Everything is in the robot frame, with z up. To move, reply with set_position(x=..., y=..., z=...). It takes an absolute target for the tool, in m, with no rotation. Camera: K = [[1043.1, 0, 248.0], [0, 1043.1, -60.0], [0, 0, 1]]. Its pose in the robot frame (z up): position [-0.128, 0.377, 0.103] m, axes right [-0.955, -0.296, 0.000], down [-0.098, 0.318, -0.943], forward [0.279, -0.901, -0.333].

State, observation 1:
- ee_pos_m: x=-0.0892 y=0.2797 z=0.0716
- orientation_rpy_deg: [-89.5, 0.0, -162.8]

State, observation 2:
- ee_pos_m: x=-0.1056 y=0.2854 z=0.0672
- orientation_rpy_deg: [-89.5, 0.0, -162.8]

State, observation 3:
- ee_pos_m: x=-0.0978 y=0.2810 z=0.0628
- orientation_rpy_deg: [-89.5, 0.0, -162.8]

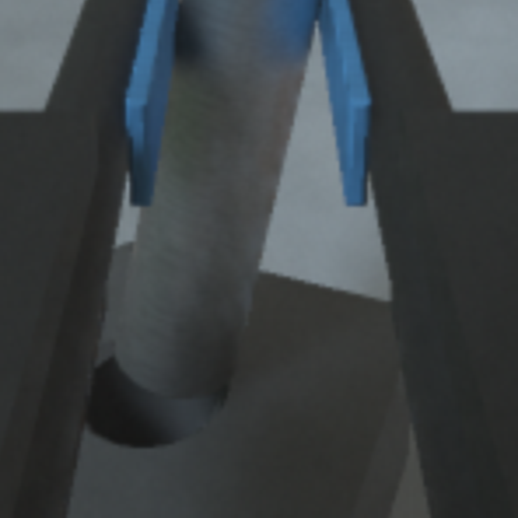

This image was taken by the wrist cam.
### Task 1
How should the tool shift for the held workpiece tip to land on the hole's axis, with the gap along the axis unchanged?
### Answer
set_position(x=-0.0959, y=0.2832, z=0.0628)

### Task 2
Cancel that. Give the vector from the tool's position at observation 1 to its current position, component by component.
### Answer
x=-0.0086 y=0.0013 z=-0.0088
